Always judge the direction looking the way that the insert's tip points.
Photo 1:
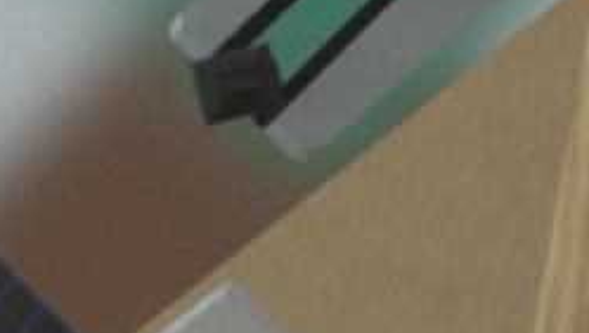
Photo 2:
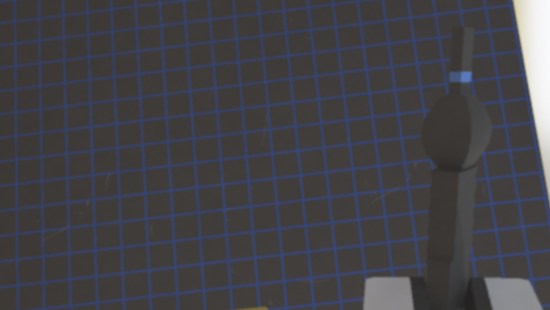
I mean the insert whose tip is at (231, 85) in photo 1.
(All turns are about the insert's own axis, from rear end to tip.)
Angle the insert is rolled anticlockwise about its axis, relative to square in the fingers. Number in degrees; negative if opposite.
30.6
